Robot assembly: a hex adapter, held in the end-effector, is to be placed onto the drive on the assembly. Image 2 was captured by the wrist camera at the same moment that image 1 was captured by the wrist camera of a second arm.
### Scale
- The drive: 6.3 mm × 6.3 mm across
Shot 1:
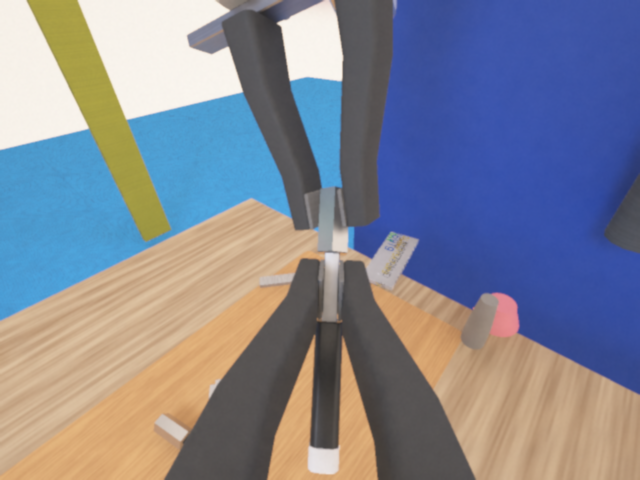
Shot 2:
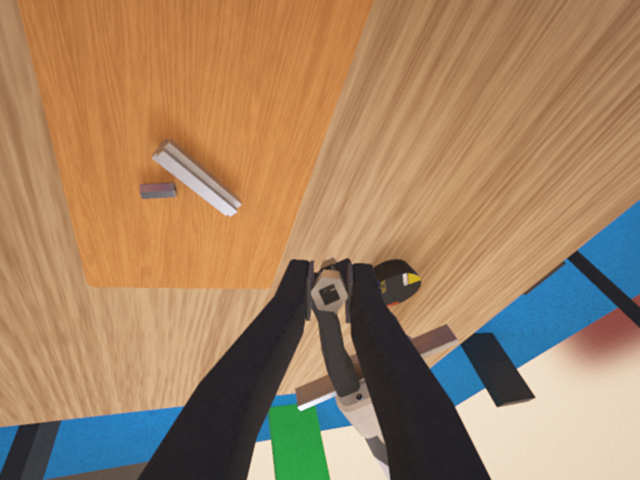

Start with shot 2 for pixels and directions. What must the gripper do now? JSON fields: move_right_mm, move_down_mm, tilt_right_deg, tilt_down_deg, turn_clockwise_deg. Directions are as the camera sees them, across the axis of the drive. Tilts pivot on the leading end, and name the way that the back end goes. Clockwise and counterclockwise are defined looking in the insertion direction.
{"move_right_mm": 0.0, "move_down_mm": 0.0, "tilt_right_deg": 0, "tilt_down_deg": 0, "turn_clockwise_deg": 0}

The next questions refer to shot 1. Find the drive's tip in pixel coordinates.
[332, 254]

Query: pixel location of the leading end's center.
[332, 253]

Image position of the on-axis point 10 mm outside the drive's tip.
[333, 231]

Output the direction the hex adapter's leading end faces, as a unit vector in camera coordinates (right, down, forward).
[-0.05, 0.98, -0.17]

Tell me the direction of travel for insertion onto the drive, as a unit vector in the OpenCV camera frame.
[-0.05, 0.99, -0.16]

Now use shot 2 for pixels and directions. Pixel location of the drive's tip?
[329, 283]

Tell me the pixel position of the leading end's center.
[329, 283]

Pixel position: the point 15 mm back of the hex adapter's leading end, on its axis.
[329, 288]

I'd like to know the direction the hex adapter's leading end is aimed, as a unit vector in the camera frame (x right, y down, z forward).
[0.04, -0.01, 1.00]

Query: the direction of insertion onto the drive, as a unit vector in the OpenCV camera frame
[0.04, -0.02, 1.00]

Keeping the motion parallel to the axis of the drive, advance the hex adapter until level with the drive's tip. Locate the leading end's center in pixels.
[329, 283]

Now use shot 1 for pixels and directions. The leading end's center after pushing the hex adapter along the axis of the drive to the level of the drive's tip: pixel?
[332, 254]
